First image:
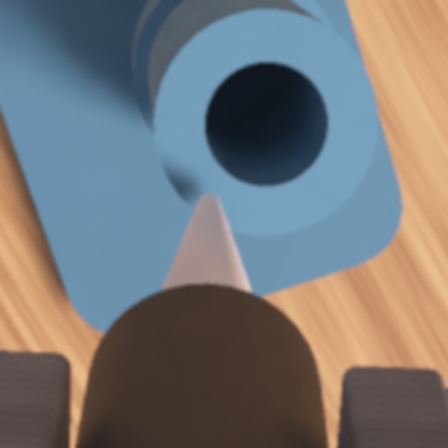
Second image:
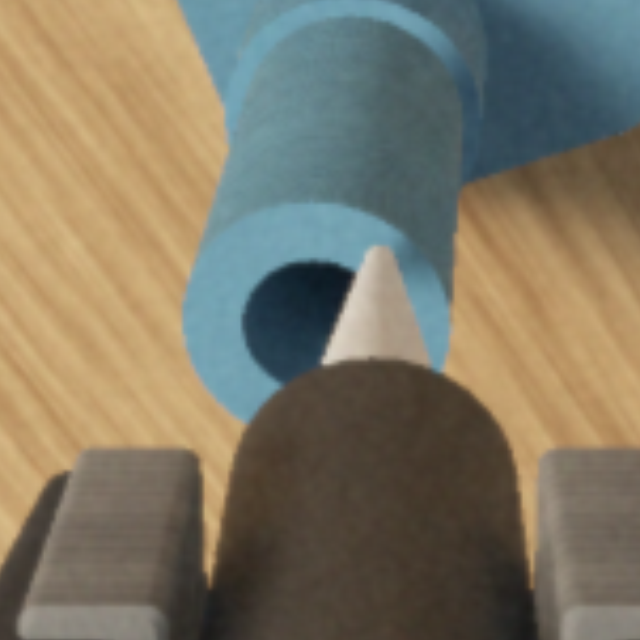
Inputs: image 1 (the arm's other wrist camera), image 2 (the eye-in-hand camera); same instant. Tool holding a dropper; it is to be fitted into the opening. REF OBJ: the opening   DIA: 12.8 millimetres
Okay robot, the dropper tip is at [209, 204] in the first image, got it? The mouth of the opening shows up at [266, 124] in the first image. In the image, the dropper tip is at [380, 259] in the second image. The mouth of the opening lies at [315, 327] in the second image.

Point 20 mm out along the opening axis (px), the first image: [283, 154]
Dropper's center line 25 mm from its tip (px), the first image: [206, 289]
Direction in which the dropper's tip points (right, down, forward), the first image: [0.00, -0.42, 0.91]
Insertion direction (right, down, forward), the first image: [-0.05, -0.31, 0.95]
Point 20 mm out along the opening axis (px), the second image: [295, 442]
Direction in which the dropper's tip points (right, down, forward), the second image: [0.00, -0.42, 0.91]
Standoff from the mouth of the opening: 3.0 mm
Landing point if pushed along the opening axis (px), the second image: [382, 244]
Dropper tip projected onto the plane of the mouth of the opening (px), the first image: [207, 199]
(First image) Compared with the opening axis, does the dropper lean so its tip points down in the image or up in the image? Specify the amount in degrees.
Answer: Up, 7°
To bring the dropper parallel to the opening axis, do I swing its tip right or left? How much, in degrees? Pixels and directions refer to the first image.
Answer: Left, 3°
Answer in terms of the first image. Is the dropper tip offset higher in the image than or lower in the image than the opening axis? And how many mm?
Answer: Lower, 7.7 mm
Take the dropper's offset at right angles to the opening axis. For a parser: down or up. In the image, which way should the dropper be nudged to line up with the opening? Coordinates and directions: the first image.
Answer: up
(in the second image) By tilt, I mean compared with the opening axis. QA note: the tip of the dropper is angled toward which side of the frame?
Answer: Left
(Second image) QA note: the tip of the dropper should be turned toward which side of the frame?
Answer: Right
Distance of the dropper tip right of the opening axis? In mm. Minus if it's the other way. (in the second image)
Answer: +4.4
